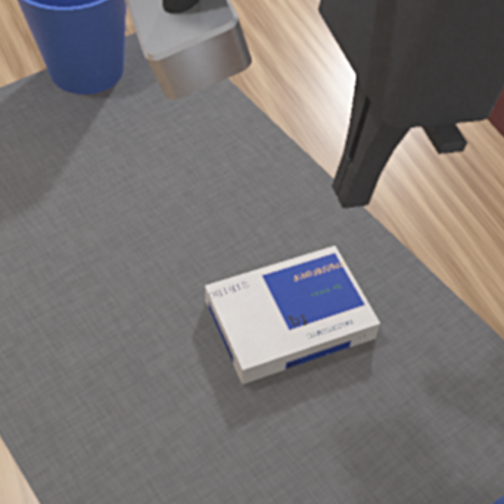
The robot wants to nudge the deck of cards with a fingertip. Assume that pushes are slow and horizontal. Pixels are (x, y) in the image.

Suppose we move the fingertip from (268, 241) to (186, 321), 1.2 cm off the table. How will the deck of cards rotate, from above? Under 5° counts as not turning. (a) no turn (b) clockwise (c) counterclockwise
c
